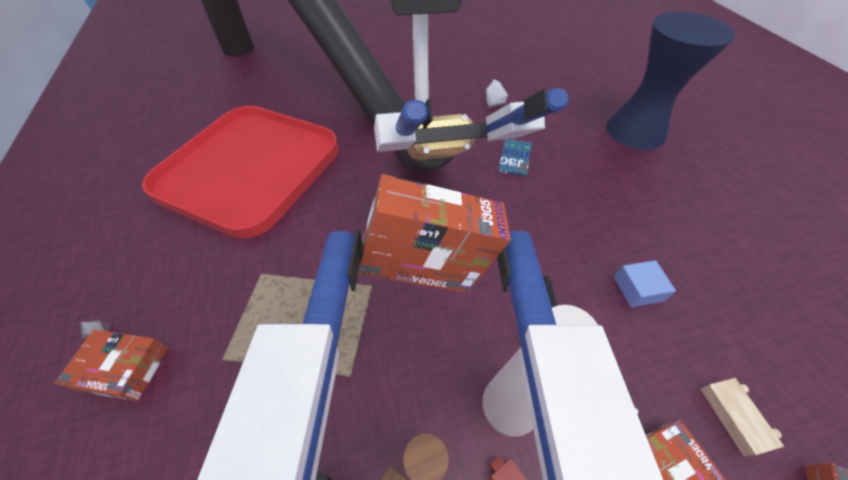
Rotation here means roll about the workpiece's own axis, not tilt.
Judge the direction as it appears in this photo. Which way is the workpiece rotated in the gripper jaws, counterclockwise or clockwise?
clockwise

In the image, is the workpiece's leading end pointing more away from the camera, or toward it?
away

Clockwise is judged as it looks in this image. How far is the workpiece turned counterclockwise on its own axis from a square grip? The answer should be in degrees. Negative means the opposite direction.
-18
